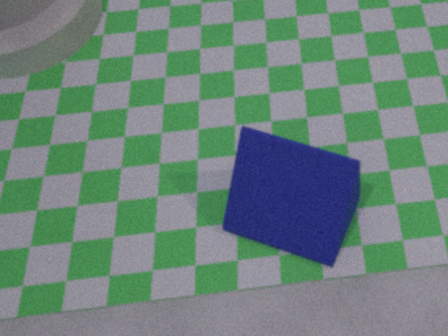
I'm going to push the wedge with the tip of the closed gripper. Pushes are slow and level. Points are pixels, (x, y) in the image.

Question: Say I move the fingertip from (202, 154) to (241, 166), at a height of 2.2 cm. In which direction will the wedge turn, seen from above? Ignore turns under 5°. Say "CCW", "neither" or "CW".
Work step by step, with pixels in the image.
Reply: In the image, it goes mostly right.
The center of mass is at (294, 193). Projected to the push's height, it's at (291, 182).
The push's line passes through the center of mass.
Pushing right, through the center of mass, slides it with almost no turn.
Answer: neither
